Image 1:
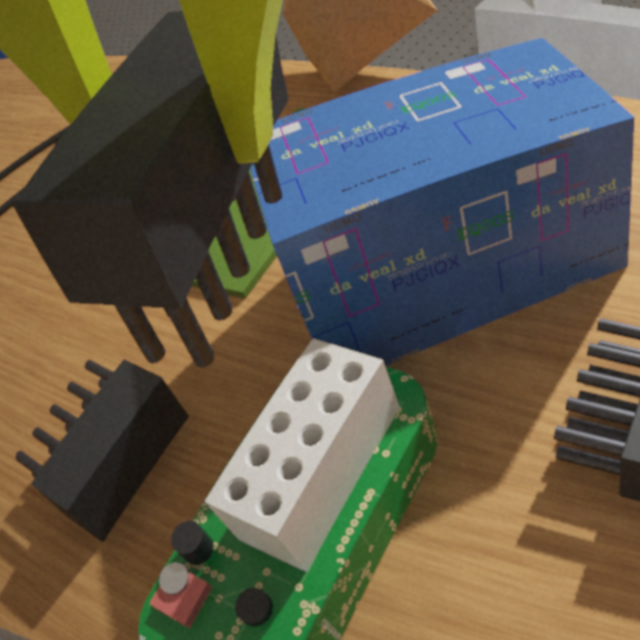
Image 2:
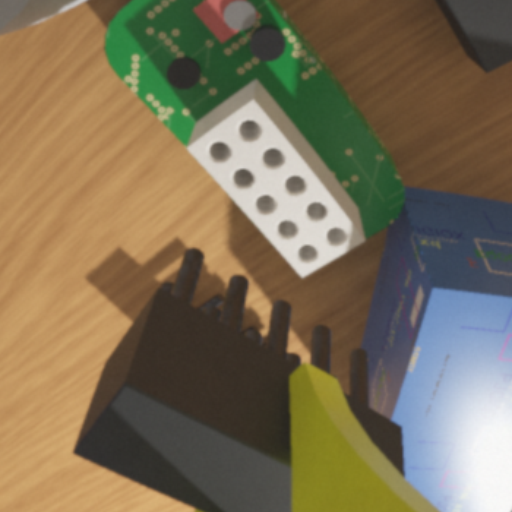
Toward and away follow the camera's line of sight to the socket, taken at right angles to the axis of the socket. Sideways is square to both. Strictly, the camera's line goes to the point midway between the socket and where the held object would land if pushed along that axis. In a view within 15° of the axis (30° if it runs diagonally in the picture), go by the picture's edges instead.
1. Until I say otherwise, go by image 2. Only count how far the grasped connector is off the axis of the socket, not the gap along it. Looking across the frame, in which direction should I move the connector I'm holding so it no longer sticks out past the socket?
To the right.
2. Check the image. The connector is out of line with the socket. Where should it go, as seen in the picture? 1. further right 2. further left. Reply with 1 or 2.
1
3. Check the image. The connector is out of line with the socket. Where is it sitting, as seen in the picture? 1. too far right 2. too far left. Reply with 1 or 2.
2
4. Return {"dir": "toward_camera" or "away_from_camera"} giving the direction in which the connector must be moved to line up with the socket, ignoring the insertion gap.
{"dir": "toward_camera"}
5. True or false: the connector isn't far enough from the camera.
False
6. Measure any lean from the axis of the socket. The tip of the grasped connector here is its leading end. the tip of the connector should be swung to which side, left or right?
left
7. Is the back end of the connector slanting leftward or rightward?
It slants leftward.
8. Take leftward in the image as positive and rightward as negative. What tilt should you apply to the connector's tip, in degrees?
4°
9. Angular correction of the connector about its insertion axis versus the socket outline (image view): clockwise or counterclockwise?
clockwise
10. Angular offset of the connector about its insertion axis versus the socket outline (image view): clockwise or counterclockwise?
counterclockwise
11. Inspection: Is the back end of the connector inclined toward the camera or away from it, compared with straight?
The back end is inclined 3° away from the camera.
